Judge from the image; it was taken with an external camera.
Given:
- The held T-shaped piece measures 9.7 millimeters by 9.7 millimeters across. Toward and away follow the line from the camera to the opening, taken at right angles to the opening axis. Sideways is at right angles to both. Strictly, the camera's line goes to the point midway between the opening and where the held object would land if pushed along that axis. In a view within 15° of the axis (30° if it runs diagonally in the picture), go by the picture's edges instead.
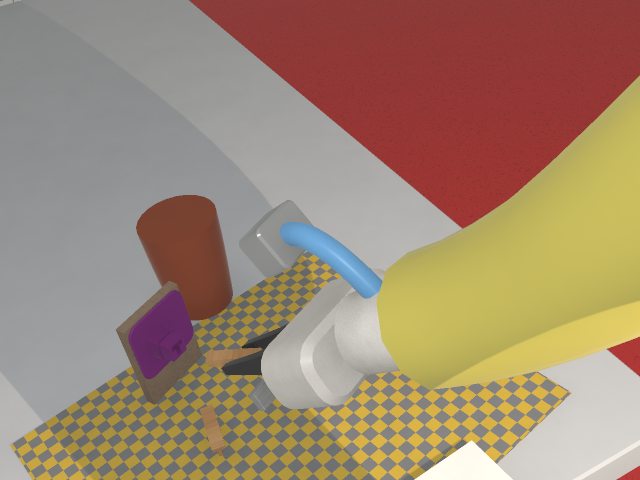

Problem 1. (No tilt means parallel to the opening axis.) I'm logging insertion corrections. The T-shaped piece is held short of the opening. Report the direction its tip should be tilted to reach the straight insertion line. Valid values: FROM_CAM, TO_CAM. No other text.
FROM_CAM
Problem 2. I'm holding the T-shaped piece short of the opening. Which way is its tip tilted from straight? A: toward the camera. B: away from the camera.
A
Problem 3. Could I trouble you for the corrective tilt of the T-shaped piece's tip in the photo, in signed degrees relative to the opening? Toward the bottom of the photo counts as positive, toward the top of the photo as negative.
-26°
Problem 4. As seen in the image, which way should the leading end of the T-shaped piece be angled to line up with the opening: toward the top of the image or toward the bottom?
top
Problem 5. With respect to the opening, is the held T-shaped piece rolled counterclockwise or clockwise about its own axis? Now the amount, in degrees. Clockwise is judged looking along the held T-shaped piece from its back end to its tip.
Unclear from this view: somewhere between 23° clockwise and 6° counterclockwise. I'd look again from closer, or from another side.
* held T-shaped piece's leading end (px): (207, 360)
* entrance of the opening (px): (177, 348)
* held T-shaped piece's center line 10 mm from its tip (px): (221, 359)
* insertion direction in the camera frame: [-0.82, -0.25, 0.51]
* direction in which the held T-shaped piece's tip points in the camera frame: [-0.99, 0.08, 0.13]
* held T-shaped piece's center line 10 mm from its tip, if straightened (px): (218, 365)
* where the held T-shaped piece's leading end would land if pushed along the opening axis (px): (179, 348)
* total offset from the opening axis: 1.9 mm
